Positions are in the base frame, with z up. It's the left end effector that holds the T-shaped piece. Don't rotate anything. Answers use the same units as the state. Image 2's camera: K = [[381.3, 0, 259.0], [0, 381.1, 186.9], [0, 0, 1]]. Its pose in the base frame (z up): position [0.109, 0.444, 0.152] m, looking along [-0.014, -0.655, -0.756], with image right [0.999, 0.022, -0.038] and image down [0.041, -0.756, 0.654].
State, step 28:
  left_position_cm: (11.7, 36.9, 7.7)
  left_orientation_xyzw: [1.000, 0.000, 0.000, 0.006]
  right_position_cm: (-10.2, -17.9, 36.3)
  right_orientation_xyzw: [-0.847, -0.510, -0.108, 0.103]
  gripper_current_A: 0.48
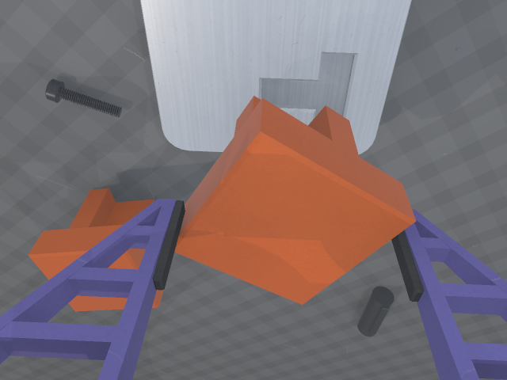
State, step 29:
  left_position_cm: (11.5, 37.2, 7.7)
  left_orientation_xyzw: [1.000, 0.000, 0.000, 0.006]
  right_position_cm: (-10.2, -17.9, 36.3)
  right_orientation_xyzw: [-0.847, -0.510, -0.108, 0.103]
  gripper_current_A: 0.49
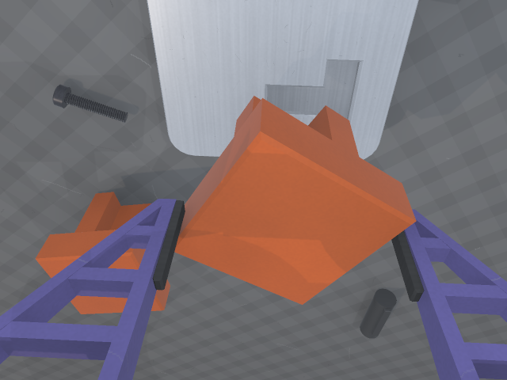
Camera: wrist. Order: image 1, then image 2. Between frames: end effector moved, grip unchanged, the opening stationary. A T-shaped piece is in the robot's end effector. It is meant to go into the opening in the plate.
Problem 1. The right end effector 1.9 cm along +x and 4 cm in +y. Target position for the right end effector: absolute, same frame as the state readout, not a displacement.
(-8.3, -13.9, 36.3)
